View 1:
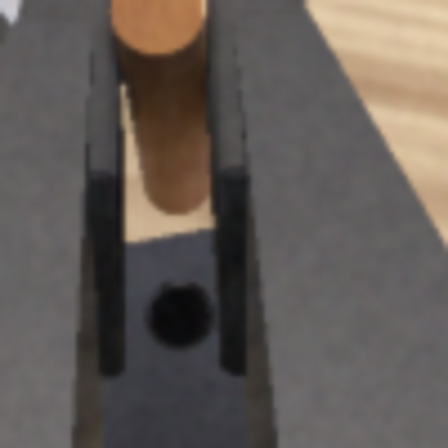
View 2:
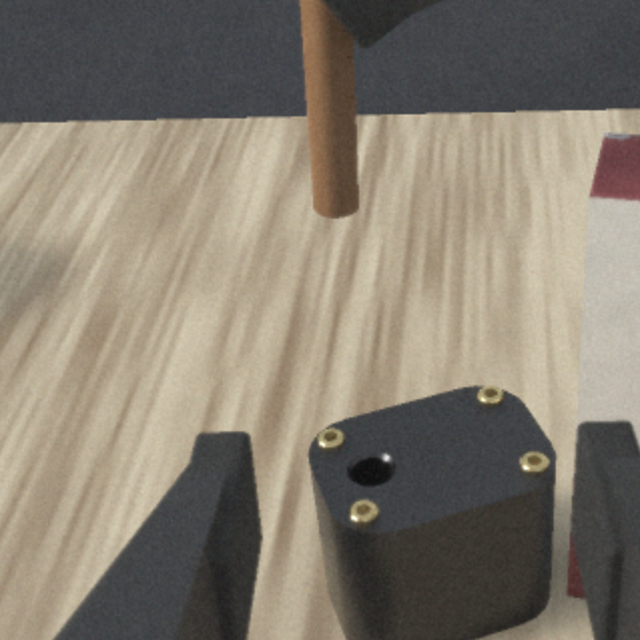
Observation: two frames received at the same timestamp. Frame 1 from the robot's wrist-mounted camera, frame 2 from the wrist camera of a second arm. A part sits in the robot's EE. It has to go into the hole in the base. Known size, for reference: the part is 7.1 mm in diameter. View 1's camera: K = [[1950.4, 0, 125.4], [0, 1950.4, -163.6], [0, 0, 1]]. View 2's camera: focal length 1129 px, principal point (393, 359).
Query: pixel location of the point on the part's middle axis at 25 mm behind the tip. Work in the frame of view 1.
(170, 116)

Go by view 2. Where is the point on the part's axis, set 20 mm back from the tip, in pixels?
(330, 85)

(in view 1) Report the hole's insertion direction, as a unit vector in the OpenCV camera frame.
[0.03, 0.44, 0.90]

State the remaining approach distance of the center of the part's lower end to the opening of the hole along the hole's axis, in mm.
56.3 mm

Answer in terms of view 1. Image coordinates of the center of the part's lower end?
(177, 181)

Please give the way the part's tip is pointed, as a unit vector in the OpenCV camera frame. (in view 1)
[0.05, 0.39, 0.92]

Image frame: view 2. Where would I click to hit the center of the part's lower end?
(336, 205)

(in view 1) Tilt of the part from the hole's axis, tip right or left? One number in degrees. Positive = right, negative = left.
1

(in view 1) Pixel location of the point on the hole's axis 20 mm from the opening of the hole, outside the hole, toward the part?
(179, 278)

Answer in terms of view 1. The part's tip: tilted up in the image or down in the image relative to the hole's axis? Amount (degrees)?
up, 3°

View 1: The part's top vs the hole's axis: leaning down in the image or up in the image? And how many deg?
down, 3°

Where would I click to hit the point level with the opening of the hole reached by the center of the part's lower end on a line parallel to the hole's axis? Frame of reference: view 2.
(363, 470)

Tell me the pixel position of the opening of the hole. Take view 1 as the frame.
(179, 315)

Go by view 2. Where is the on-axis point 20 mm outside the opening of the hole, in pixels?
(363, 385)

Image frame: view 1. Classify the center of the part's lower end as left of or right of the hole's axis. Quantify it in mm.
0.0 mm

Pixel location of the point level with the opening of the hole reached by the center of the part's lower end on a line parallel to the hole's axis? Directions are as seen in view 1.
(178, 303)

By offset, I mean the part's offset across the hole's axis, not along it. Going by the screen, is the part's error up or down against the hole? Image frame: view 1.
The error is up on the screen.

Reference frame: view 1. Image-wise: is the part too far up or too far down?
Too far up

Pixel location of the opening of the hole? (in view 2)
(371, 469)

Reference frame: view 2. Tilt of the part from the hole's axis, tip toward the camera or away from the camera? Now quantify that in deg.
away, 1°
